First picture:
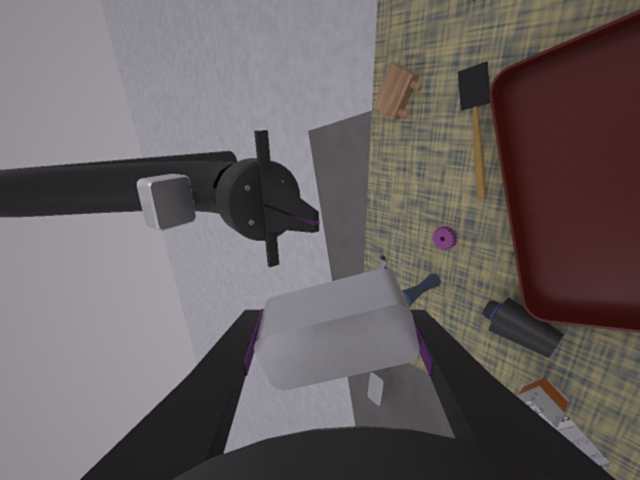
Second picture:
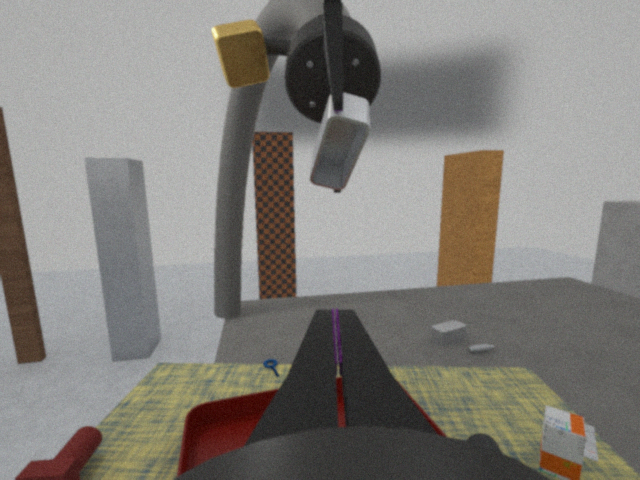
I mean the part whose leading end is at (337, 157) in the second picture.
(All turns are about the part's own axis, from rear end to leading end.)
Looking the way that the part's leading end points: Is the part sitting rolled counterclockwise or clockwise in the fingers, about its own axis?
Counterclockwise

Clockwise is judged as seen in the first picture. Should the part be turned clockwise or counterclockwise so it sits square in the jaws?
Clockwise

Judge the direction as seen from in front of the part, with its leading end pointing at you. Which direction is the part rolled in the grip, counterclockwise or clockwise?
Clockwise

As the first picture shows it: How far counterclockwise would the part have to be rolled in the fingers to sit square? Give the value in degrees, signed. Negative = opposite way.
-16
